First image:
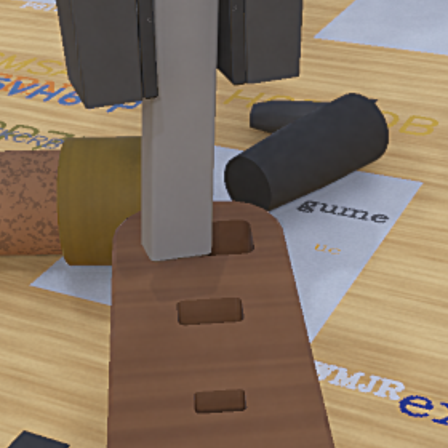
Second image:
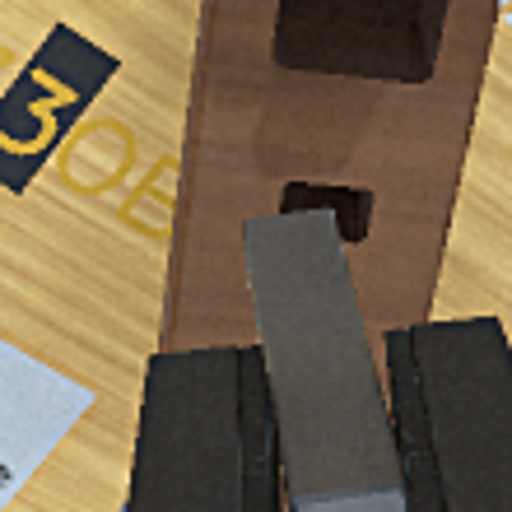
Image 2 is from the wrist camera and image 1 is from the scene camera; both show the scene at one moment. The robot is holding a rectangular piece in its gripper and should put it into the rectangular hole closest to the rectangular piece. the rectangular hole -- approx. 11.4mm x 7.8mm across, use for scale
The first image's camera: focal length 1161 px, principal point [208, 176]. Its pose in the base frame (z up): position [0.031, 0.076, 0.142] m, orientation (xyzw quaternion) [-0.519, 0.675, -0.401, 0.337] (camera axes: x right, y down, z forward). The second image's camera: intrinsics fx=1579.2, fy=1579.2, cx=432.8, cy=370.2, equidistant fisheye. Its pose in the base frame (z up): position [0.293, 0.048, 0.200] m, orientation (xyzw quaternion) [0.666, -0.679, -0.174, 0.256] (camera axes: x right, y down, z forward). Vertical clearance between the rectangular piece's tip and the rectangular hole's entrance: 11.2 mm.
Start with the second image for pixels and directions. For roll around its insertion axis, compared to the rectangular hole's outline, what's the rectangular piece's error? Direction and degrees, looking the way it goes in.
Counterclockwise 14°
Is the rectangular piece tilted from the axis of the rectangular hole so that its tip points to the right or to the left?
Left
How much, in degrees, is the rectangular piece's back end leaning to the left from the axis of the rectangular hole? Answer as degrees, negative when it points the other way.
-4
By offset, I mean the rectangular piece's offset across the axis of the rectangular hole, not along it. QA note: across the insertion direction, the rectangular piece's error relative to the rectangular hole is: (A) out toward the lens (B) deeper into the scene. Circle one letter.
A
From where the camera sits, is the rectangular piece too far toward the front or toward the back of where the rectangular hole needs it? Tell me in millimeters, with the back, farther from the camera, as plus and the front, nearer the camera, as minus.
-4 mm
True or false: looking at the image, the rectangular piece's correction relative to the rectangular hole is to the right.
True
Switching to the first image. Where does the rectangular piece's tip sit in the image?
[176, 250]
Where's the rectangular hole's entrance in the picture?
[210, 311]
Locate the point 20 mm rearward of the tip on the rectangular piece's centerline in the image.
[178, 143]
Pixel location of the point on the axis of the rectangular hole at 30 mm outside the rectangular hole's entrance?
[203, 155]
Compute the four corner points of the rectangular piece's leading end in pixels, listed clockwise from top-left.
[144, 245], [197, 239], [208, 255], [153, 262]
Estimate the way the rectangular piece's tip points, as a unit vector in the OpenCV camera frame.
[-0.03, 0.90, 0.43]
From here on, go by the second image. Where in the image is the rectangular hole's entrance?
[325, 212]
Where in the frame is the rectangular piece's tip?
[289, 237]
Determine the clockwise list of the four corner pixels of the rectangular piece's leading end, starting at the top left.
[245, 221], [328, 209], [332, 253], [251, 265]
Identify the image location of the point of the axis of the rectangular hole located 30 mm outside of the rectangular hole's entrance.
[341, 350]
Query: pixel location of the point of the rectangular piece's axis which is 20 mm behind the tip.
[310, 331]
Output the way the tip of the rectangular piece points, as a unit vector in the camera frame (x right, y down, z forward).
[-0.18, -0.57, 0.80]
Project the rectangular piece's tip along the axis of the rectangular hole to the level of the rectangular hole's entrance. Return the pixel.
[286, 191]
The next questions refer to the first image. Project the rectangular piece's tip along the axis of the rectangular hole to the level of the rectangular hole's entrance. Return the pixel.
[179, 305]
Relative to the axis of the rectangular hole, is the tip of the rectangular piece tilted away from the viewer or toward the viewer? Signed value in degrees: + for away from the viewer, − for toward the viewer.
-1
